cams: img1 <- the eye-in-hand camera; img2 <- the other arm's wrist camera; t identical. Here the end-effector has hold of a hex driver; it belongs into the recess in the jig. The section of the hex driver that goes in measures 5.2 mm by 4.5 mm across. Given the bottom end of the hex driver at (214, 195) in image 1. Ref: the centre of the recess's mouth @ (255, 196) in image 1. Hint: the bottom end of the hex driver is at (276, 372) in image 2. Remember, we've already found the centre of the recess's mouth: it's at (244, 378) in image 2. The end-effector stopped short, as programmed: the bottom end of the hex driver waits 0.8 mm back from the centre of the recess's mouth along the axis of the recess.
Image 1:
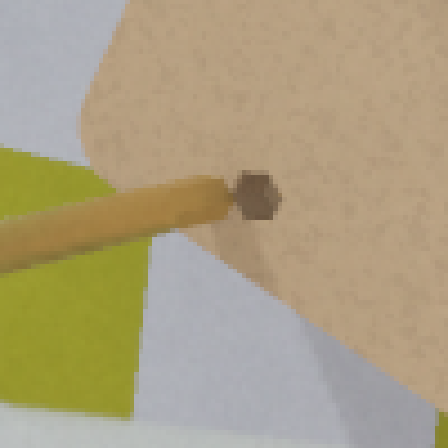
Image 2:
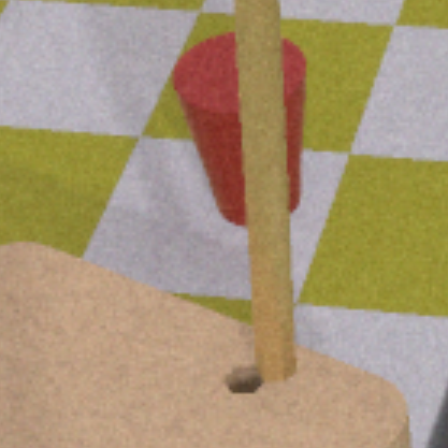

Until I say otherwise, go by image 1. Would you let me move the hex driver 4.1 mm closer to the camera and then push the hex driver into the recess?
Not yet. Tilt the hex driver's back end 6° up in the image and 4° closer to the camera, pivoting on its tip. Twist it 3° counterclockwise, as seen from its back end. Then make that move, and guide it straight in.
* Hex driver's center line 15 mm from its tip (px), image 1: (123, 218)
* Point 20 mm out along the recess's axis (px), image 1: (139, 205)
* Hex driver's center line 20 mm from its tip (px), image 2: (269, 244)
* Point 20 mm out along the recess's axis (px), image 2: (225, 262)
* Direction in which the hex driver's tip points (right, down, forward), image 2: [-0.01, 0.84, 0.55]
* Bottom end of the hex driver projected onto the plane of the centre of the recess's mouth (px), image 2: (277, 376)
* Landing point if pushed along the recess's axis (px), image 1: (218, 195)
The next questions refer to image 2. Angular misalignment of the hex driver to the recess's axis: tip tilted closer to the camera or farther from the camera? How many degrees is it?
6° closer
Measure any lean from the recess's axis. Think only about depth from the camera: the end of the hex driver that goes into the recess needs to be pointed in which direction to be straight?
Away from the camera
